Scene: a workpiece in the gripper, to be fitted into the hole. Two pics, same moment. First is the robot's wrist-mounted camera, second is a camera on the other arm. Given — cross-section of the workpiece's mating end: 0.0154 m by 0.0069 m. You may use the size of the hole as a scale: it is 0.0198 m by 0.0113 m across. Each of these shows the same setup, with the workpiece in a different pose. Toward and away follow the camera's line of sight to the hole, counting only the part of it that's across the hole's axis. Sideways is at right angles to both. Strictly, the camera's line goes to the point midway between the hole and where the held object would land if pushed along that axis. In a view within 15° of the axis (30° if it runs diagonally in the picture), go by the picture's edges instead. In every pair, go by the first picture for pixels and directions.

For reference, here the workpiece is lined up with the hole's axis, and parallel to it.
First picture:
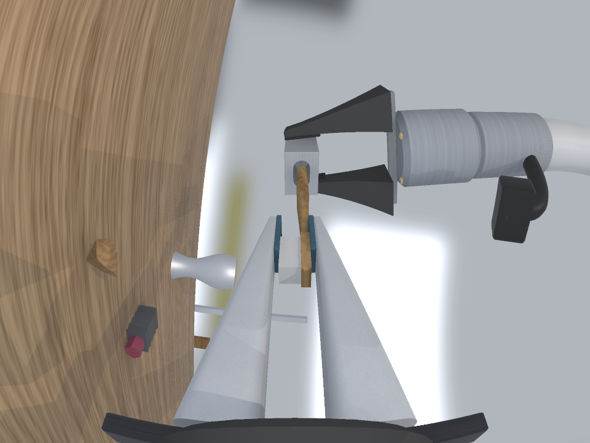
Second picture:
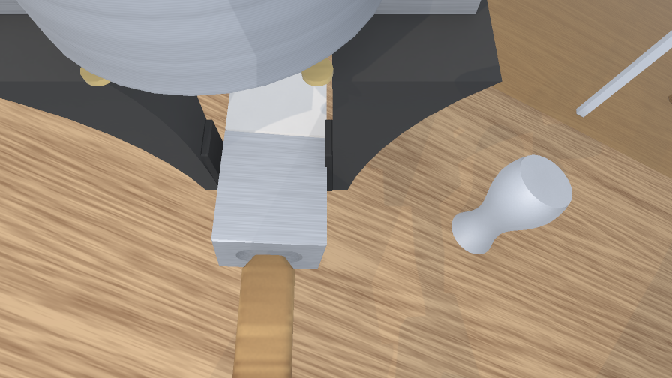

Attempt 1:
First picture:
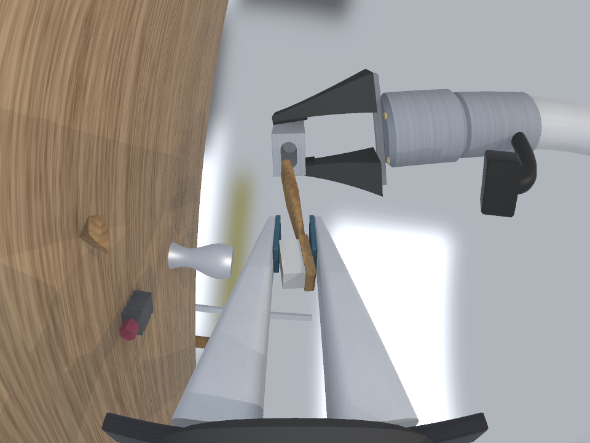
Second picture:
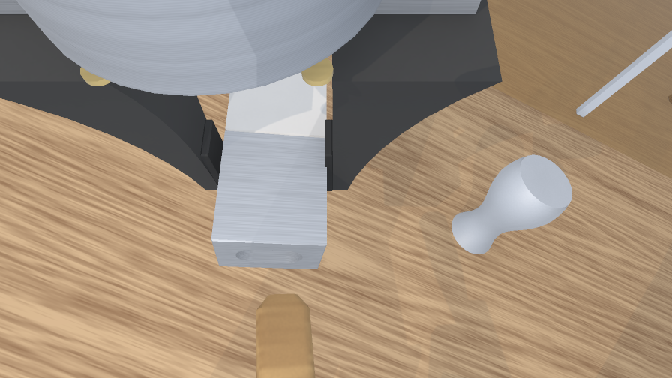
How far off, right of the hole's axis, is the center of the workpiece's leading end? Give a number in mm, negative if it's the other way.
-2
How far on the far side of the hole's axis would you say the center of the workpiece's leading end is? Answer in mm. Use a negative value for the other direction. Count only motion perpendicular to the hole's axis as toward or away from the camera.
+5
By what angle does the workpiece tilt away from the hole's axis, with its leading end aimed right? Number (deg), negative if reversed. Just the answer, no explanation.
-7
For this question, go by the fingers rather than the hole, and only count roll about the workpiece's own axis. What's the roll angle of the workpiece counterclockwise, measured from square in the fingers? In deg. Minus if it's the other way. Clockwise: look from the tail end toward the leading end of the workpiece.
-3
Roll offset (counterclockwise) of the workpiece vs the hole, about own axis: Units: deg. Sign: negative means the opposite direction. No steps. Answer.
-4
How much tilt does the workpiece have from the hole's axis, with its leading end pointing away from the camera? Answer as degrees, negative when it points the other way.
-4
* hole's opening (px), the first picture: (288, 155)
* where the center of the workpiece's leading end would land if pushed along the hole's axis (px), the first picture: (286, 161)
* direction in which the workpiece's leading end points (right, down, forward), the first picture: [-0.12, -0.59, 0.80]

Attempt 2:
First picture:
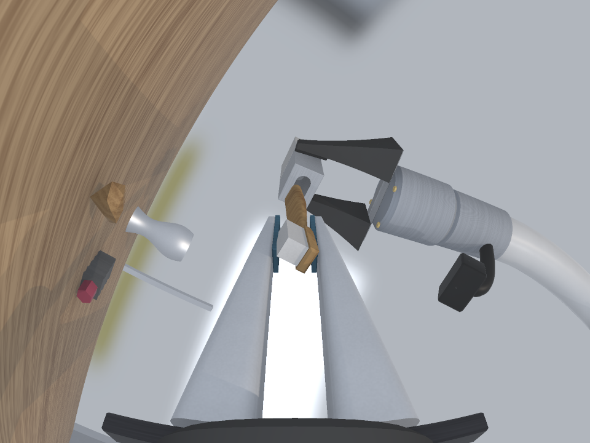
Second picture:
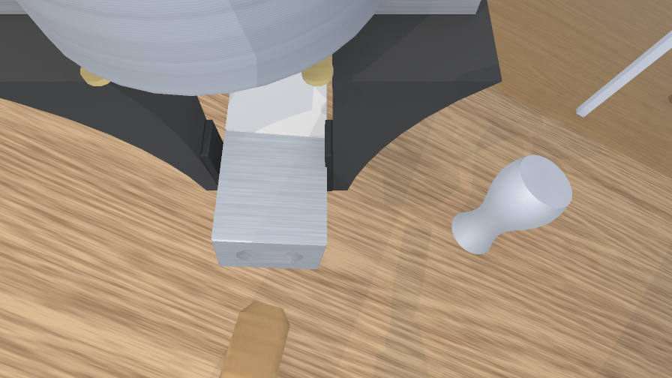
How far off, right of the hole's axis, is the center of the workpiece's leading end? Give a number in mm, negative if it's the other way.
-6
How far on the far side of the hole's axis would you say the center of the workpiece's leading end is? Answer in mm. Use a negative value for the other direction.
-2
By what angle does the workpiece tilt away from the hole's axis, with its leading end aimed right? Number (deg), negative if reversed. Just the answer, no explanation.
-4
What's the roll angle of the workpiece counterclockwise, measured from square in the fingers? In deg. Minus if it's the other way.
-31
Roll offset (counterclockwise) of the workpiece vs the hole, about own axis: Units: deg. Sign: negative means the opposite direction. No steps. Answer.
-7
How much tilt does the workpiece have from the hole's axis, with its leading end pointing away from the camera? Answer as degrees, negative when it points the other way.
+12
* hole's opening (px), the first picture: (300, 187)
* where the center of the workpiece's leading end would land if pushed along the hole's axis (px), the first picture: (292, 185)
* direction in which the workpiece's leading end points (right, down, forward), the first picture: [-0.06, -0.33, 0.94]

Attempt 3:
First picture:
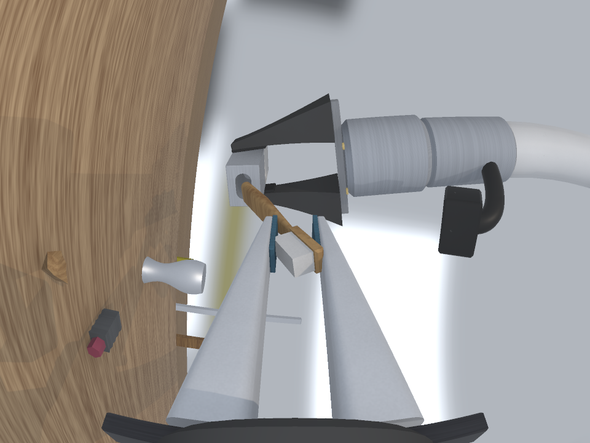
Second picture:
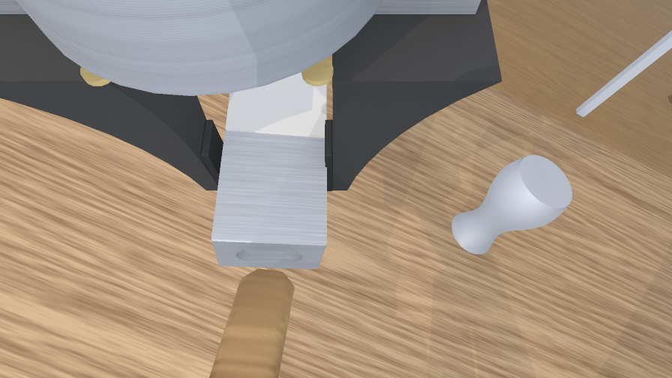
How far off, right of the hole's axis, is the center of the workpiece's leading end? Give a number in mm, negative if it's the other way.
+2
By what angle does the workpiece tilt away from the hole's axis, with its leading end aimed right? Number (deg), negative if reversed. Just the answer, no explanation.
-20
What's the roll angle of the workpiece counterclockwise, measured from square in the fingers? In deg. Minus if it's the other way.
+7
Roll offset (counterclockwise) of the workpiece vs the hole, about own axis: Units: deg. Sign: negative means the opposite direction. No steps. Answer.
+5
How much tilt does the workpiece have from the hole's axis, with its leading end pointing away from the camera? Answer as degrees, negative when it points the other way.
+17
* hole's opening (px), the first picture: (243, 186)
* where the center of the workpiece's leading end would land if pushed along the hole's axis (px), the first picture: (246, 187)
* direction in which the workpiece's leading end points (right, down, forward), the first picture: [-0.42, -0.35, 0.84]

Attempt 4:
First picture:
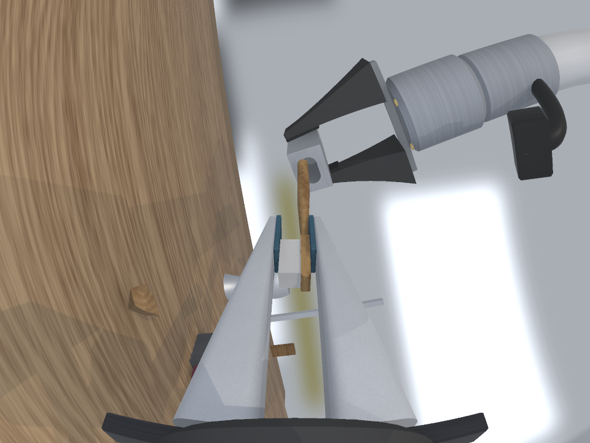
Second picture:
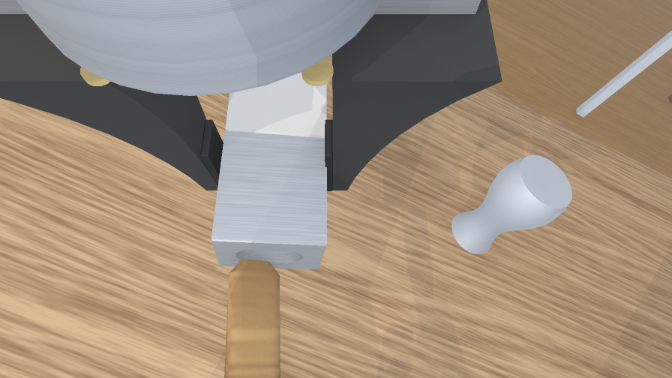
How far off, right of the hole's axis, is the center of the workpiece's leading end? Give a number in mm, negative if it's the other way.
-5
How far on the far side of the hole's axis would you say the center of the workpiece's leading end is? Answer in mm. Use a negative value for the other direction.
-3
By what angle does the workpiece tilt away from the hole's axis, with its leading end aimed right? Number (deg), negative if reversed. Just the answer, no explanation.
+1
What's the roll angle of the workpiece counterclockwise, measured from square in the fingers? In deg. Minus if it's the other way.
0
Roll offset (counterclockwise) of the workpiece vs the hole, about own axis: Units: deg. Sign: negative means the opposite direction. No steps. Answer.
-19
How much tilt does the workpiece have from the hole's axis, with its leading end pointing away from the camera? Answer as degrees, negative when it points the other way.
-3
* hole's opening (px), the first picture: (310, 170)
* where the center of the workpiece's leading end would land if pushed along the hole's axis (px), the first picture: (302, 166)
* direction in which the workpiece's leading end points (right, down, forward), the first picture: [0.01, -0.59, 0.81]

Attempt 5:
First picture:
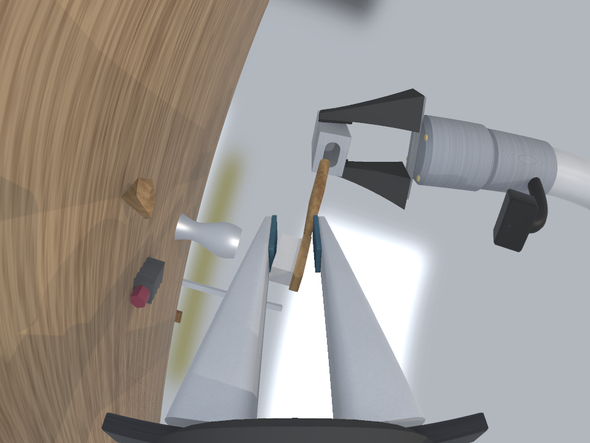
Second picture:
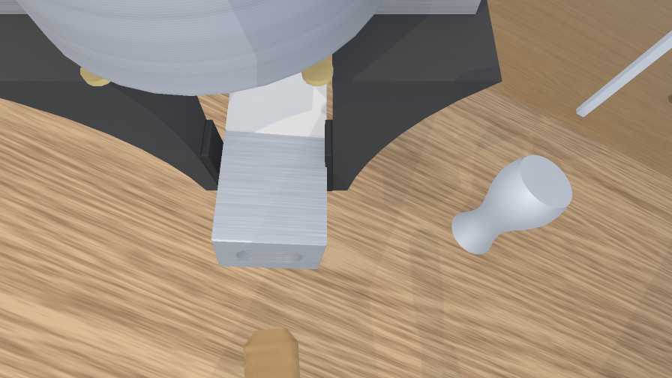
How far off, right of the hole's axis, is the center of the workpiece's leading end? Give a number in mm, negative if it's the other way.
-6
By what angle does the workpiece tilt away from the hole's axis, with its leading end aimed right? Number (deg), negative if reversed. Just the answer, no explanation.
+8
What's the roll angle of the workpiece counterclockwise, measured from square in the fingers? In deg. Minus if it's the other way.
-11
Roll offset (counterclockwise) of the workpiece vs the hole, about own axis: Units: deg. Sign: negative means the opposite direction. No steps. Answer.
-2
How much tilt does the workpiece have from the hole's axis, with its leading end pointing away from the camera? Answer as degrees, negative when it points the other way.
-3
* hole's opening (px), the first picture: (331, 155)
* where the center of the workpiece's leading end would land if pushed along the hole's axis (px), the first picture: (322, 155)
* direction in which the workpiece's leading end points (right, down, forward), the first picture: [0.18, -0.60, 0.78]
